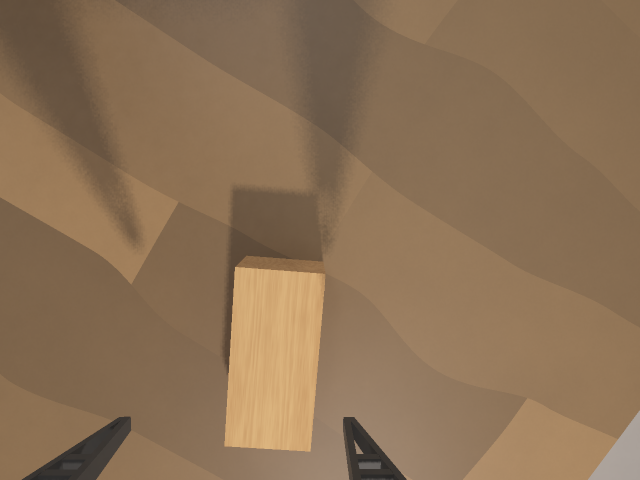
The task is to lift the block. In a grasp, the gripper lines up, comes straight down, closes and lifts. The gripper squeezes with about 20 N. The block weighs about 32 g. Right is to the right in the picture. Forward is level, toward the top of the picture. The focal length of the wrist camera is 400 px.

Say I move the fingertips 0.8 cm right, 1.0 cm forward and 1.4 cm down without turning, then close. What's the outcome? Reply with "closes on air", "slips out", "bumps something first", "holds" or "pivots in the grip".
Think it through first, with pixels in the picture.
Open fingertips: (173, 371) and (364, 372)
Their height above the table: 3.2 cm
Way in: clear.
Between the pads: nothing. They close 0.7 cm short of it.
Answer: closes on air

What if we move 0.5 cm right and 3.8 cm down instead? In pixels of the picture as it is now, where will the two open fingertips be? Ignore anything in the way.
(184, 369) and (346, 369)

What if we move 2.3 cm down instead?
(159, 387) and (338, 387)

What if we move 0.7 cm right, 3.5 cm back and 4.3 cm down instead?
(196, 441) and (349, 441)

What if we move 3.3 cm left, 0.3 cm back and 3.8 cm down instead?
(92, 377) and (255, 377)
